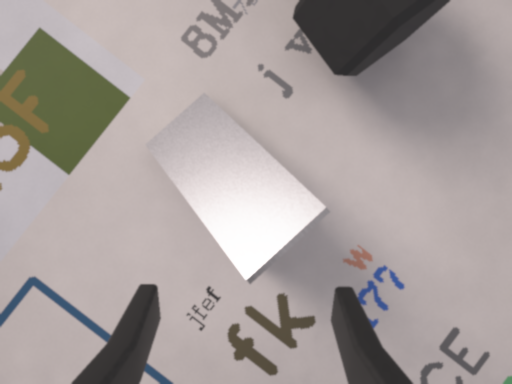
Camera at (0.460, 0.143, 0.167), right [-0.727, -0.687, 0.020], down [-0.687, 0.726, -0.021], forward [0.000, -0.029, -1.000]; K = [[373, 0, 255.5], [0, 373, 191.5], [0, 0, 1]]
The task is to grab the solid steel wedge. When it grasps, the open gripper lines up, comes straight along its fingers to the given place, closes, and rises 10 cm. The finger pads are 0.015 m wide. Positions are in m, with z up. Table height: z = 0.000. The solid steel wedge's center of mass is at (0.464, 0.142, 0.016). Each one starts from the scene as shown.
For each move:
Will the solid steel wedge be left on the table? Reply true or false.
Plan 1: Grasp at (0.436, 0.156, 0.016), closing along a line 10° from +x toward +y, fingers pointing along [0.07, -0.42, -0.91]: true
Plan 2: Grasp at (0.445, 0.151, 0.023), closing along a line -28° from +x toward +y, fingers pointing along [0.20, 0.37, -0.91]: true
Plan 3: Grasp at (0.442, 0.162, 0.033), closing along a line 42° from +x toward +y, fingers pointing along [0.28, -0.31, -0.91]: true
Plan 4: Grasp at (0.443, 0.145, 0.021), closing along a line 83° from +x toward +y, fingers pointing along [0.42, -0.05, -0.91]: false
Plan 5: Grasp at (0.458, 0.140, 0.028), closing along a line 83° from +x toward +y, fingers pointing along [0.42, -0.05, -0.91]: false
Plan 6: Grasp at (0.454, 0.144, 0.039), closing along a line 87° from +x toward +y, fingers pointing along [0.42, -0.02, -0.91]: false
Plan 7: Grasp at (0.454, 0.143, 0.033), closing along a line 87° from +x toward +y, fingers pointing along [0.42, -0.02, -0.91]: false
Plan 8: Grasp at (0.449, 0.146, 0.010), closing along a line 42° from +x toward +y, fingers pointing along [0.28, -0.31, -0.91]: true
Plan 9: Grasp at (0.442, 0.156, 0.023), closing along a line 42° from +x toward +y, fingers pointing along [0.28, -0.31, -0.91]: true
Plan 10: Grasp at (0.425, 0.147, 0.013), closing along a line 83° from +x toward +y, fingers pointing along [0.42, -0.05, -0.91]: true
